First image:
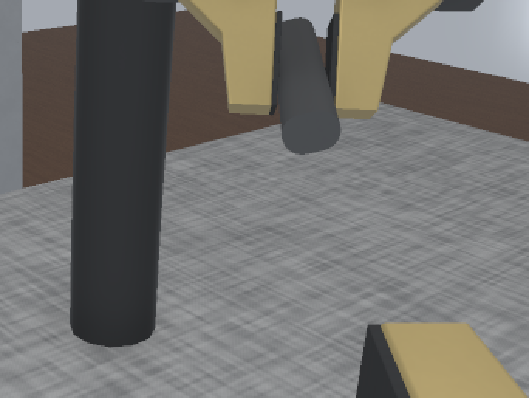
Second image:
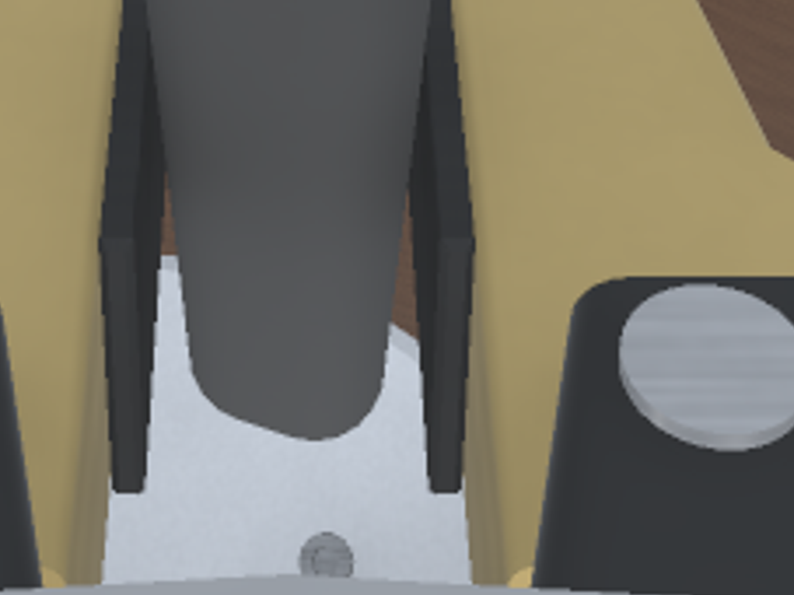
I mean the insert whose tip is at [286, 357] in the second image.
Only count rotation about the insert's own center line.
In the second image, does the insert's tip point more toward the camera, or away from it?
away

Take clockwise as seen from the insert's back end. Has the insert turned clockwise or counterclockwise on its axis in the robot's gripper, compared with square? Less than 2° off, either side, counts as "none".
clockwise
